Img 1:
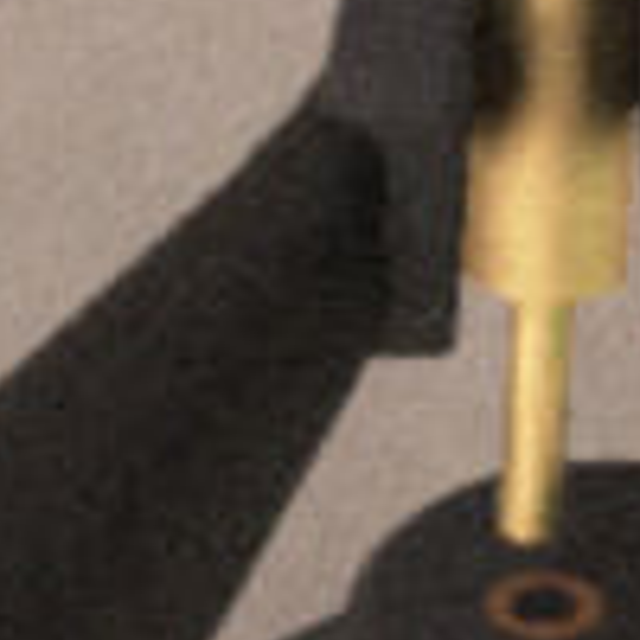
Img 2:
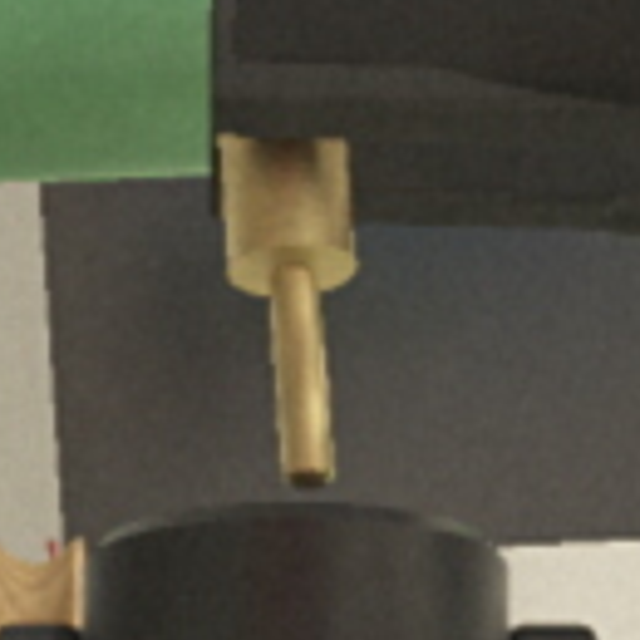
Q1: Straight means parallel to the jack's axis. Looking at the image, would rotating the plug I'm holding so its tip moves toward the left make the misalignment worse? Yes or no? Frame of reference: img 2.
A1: No
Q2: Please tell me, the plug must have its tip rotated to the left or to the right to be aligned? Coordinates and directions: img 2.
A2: To the left.
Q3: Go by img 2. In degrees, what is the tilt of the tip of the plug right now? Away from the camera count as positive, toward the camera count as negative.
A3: -2.4°
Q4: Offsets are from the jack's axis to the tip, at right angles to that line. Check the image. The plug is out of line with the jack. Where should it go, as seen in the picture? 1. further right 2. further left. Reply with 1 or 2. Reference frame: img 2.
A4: 1
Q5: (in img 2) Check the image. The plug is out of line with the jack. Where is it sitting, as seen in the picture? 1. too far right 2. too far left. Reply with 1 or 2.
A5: 2
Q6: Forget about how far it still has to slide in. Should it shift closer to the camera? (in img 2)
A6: No
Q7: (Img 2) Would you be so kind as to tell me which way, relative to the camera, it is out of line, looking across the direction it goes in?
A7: Toward the camera
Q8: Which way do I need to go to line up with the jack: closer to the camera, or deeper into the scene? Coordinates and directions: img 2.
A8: Deeper into the scene.
